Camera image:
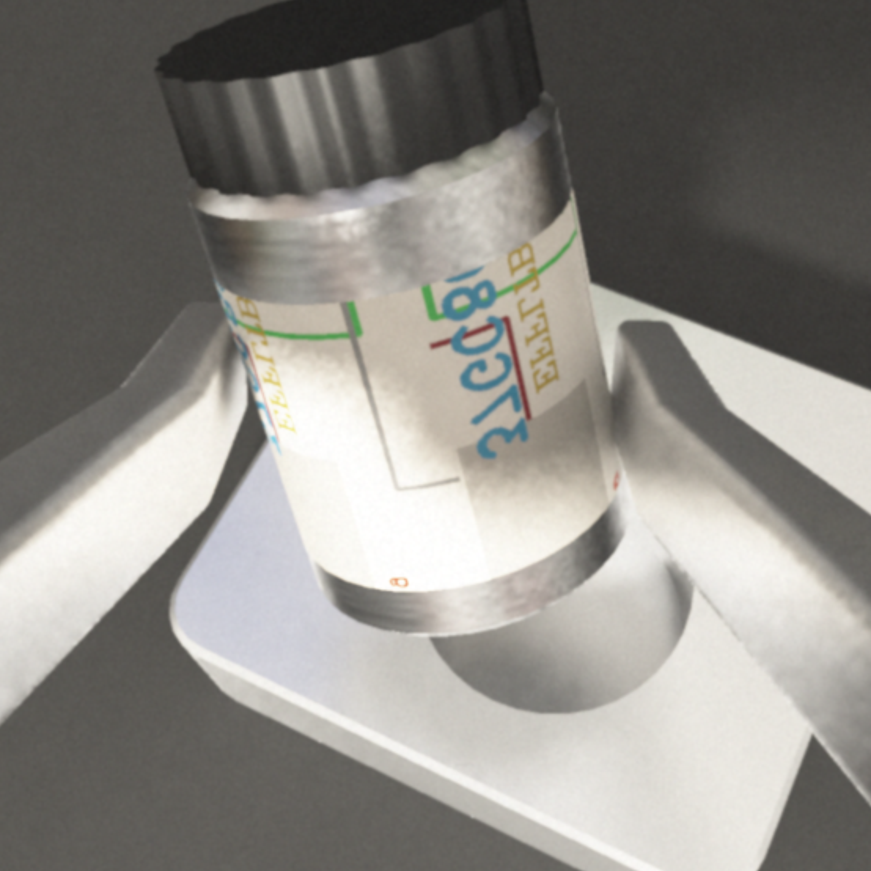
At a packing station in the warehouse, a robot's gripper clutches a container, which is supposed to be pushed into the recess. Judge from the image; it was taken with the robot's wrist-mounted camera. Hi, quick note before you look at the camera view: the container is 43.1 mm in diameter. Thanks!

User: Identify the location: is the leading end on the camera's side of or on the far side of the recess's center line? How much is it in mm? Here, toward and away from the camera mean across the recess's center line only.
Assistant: Camera's side, 7.0 mm

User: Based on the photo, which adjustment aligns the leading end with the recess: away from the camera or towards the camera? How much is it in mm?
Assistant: Away, 7.0 mm

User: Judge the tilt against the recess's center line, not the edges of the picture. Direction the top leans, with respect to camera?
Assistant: Away from the camera.

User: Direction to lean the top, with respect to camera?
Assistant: Toward the camera.

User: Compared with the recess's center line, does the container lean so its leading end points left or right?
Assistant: Right

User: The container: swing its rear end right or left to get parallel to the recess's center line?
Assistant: Right

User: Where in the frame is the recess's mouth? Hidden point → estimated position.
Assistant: [554, 576]

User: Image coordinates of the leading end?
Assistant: [474, 541]

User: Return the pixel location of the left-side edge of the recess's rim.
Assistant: [416, 589]

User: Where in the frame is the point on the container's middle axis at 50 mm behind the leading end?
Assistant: [384, 195]

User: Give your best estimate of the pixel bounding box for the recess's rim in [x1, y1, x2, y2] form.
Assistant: [416, 451, 693, 714]

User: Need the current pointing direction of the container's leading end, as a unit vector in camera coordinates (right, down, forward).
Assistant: [0.19, 0.85, 0.49]

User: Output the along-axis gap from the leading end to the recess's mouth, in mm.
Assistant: 35.9 mm

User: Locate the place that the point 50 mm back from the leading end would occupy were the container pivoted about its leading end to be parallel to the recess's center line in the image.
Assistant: [444, 358]

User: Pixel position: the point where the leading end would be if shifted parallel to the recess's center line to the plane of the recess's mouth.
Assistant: [488, 624]
